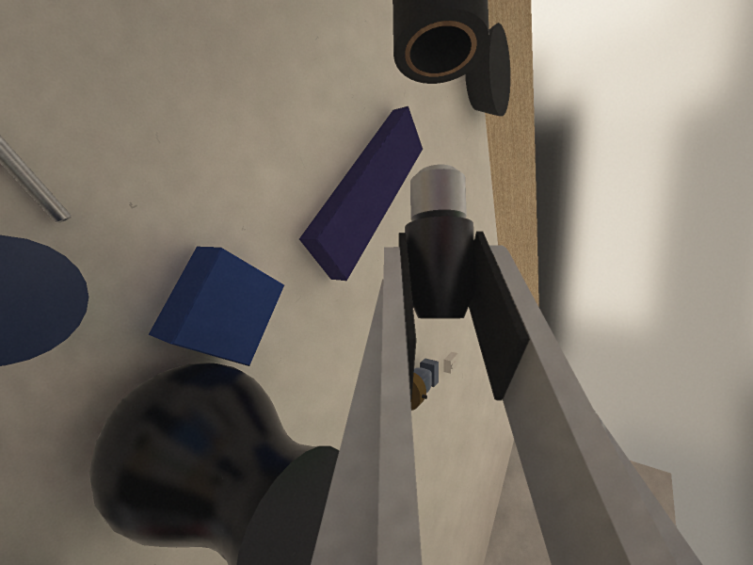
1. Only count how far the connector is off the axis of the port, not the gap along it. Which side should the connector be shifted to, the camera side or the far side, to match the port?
The camera side, 8.0 mm.
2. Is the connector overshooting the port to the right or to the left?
left
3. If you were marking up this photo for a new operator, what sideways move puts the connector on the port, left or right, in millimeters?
Right, 1.5 mm
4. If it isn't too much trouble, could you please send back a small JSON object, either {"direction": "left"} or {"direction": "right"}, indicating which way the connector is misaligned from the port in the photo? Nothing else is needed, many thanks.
{"direction": "left"}
